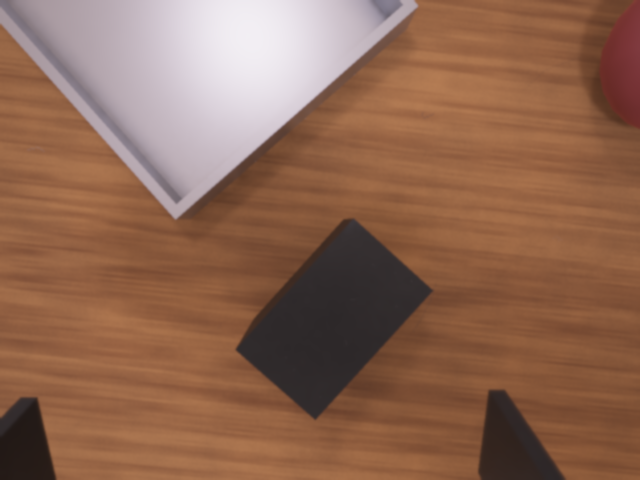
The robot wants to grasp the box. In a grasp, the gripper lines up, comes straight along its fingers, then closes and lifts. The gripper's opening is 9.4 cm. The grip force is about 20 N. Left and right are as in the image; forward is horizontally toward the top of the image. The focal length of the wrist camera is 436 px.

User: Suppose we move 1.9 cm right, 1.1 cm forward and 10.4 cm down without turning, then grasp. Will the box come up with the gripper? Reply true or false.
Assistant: true
